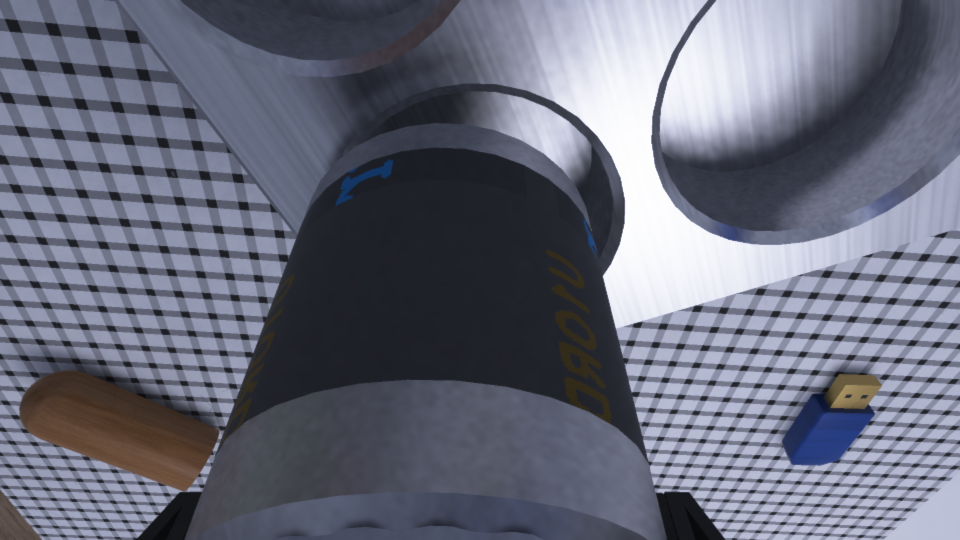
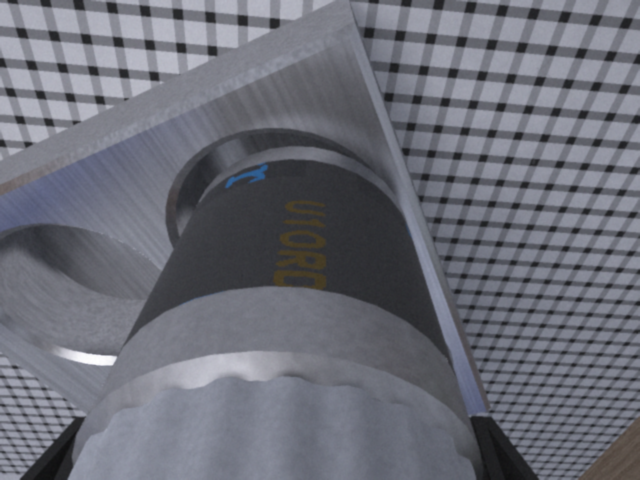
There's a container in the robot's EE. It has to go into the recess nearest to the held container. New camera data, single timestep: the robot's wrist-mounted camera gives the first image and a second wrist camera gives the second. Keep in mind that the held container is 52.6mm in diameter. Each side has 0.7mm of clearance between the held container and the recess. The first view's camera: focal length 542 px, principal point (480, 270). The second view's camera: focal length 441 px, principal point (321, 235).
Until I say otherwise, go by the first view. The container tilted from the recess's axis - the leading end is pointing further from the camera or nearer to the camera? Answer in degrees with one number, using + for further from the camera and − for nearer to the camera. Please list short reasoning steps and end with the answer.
Leading end at (449, 243)
50 mm back along its center line: (435, 508)
If it were straight, that would be at (431, 488)
The difference has a component of 21.7 px further from the camera
At about 4.41 px/mm, that's 21.7 / 4.41 = 4.9 mm
Its tail end leans asin(4.9 / 50) = 6° that way, so its leading end points nearer to the camera
Answer: -6
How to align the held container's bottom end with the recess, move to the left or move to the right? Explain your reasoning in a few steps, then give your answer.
Leading end at (449, 243), recess at (476, 230)
Gap along the axis ≈ 4.4 mm
Pushed straight in, it lands at (450, 230)
Its miss has a component of 26.0 px to the left
Scale that way ≈ 5.08 px/mm
Offset = 26.0 / 5.08 = 5.1 mm
Answer: right
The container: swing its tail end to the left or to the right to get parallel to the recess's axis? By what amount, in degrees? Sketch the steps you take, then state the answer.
Leading end at (449, 243)
50 mm back along its center line: (435, 508)
If it were straight, that would be at (431, 488)
The difference has a component of 4.5 px to the right
At about 8.32 px/mm, that's 4.5 / 8.32 = 0.5 mm
Its tail end leans asin(0.5 / 50) = 1° that way, so its leading end points to the left
Answer: 1° left
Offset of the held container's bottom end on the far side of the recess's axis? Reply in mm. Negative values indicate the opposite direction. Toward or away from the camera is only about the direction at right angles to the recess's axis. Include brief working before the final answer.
The first view: leading end at (449, 243), recess at (476, 230)
The second view: leading end at (300, 245), recess at (281, 234)
Let g be the gap along the axis, d the offset away from the first view's camera, and s the offset to the right in the first view
s ≈ -5.1 mm
In the first view it looks 2.6 mm out along the axis: 0.55 g + 0.83 d + 0.04 s = 2.6
In the second view it looks 2.0 mm out along the axis: 0.61 g - 0.79 d + 0.08 s = 2.0
Solving: g = 4.5 mm, d = 0.4 mm
Answer: +0.4
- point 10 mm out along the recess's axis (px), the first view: (476, 260)
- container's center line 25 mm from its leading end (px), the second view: (294, 313)
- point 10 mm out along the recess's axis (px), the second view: (278, 260)
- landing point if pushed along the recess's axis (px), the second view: (301, 234)
